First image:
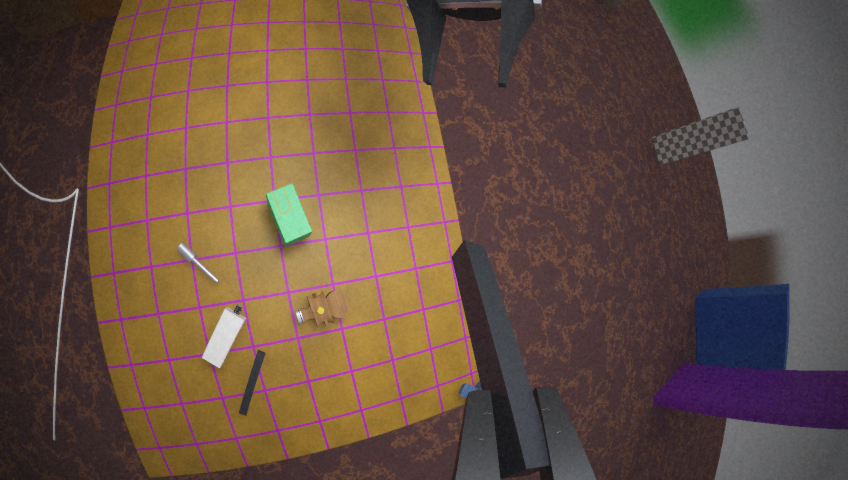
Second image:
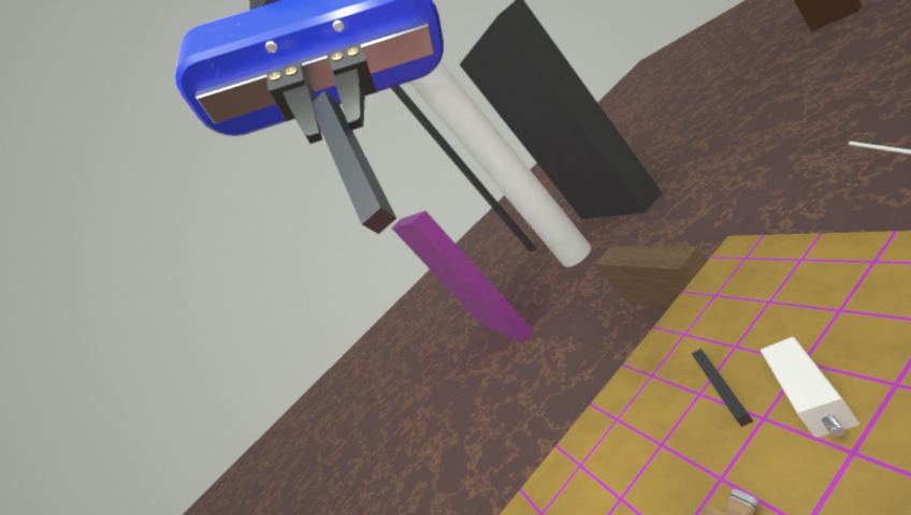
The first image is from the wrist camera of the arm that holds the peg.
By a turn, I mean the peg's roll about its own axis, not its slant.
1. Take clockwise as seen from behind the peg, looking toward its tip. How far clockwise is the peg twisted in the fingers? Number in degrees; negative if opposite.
25
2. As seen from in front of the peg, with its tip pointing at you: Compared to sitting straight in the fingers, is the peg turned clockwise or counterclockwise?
counterclockwise
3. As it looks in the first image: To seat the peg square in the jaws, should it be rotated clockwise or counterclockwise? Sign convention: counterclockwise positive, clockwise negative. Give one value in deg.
25
